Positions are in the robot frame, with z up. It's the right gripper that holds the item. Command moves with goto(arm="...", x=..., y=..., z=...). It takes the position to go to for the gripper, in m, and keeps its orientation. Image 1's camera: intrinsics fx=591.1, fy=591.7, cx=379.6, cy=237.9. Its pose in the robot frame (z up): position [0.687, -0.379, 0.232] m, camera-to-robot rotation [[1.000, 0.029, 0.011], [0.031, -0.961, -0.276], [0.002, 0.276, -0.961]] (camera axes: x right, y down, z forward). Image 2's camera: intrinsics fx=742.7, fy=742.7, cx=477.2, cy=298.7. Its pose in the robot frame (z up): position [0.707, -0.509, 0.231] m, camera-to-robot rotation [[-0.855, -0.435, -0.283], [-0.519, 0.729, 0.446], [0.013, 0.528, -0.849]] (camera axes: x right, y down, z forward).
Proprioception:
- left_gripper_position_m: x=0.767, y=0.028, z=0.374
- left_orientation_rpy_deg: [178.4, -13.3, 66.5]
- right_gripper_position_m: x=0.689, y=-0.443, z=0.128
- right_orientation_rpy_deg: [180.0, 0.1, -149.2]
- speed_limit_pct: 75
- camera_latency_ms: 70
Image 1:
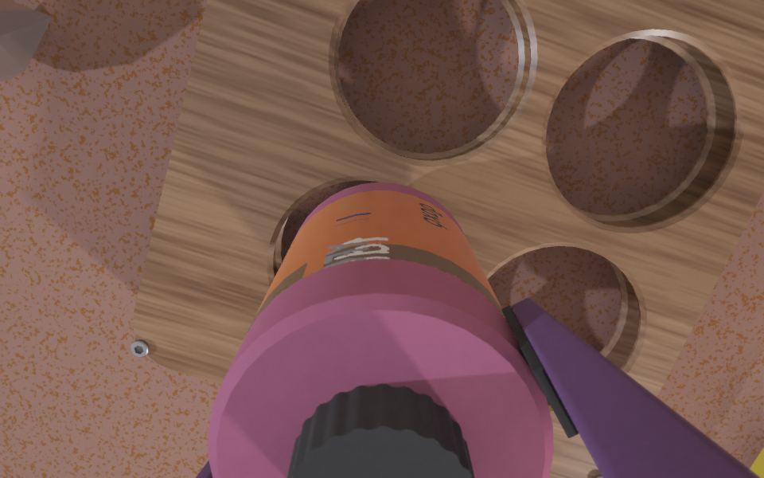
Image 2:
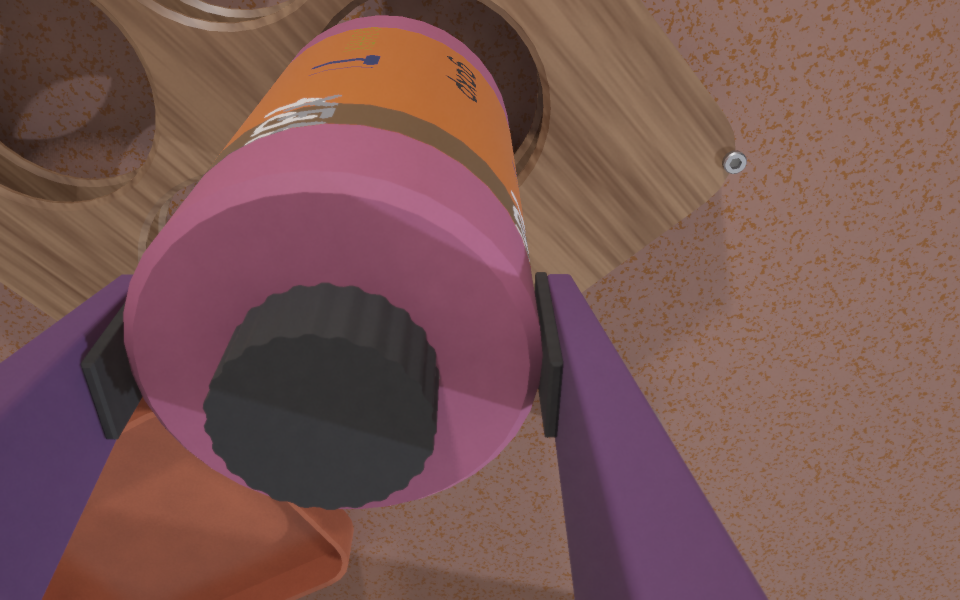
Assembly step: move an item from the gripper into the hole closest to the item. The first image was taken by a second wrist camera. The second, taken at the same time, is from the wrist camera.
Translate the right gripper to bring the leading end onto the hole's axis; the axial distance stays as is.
goto(arm="right", x=0.683, y=-0.448, z=0.128)
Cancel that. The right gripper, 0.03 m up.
goto(arm="right", x=0.689, y=-0.443, z=0.158)
